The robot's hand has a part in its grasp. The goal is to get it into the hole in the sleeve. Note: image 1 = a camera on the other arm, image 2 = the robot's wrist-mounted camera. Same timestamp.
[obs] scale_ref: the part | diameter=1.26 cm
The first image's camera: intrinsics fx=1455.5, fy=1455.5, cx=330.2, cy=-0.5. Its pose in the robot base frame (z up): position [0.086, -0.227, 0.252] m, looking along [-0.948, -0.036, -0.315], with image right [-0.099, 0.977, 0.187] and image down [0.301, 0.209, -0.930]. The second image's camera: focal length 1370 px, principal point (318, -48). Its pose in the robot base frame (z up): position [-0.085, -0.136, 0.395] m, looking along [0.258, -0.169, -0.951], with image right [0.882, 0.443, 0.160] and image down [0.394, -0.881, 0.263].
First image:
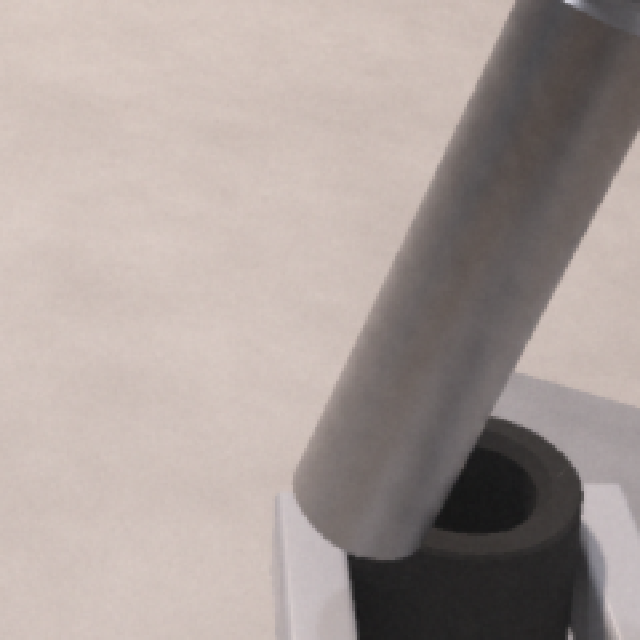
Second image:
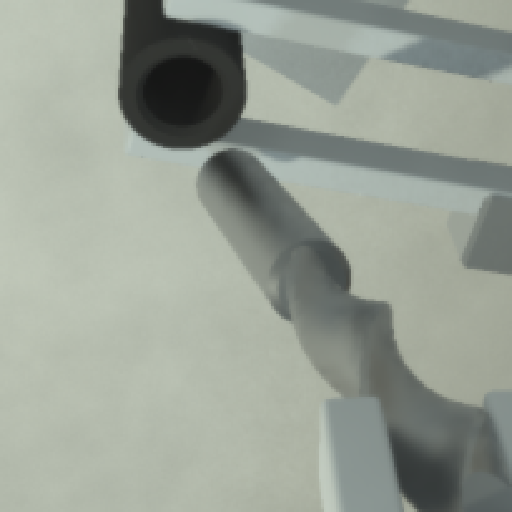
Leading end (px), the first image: (355, 513)
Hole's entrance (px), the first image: (464, 477)
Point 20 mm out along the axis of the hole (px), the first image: (479, 293)
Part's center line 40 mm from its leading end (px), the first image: (544, 132)
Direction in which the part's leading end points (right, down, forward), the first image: [-0.36, 0.86, 0.36]
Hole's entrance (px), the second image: (183, 95)
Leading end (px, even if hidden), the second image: (229, 181)
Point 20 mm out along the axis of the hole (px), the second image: (184, 155)
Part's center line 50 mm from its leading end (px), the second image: (305, 277)
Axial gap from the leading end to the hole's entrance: 0.0052 m
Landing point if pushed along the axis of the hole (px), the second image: (228, 165)
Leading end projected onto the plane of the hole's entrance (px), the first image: (352, 562)

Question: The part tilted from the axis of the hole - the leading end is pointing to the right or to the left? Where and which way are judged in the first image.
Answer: Left

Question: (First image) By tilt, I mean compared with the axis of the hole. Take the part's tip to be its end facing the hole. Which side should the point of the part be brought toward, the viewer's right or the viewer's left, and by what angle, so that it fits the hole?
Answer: The viewer's right, 19°

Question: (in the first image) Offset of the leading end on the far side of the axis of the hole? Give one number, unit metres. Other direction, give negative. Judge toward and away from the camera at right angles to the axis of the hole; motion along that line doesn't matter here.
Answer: -0.0136

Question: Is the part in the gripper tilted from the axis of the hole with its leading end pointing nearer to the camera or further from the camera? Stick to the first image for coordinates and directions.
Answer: Further

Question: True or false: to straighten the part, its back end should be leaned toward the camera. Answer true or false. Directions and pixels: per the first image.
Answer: false
